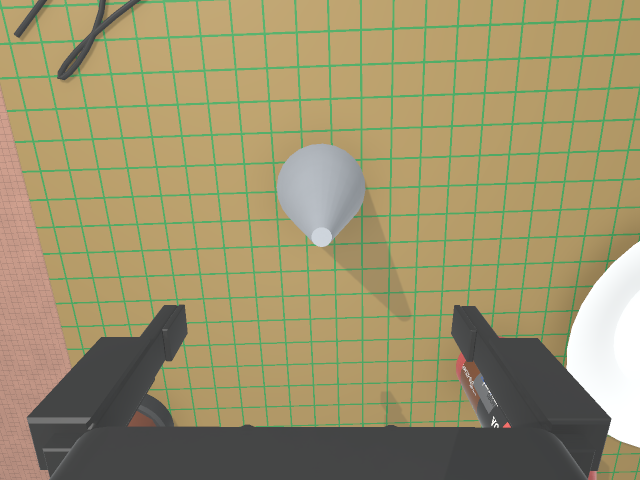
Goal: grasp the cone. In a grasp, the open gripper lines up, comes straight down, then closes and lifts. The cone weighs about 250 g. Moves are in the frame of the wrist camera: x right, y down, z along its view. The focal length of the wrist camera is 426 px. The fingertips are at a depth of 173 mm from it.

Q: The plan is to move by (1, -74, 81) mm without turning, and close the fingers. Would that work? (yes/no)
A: no
